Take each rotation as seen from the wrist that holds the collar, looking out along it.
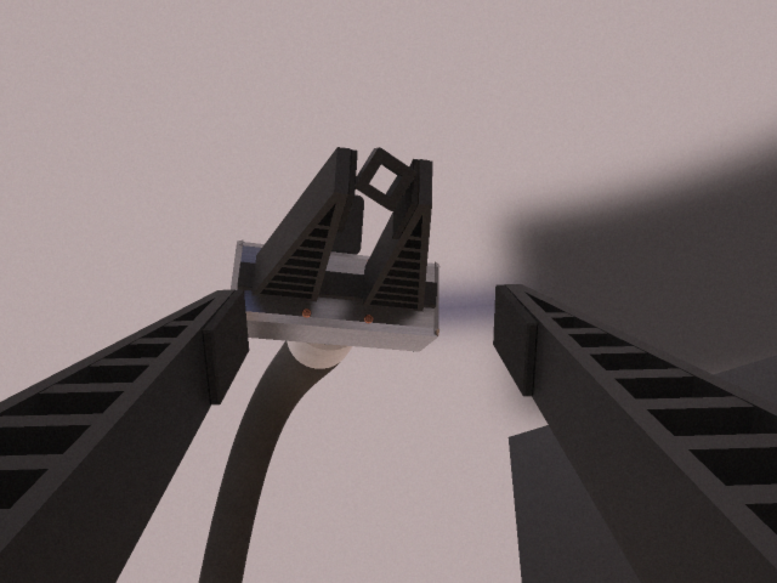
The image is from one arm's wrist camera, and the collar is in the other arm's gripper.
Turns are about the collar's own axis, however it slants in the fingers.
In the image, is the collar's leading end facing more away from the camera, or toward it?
Toward
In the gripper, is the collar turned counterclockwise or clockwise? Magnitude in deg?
Counterclockwise, 25.0°
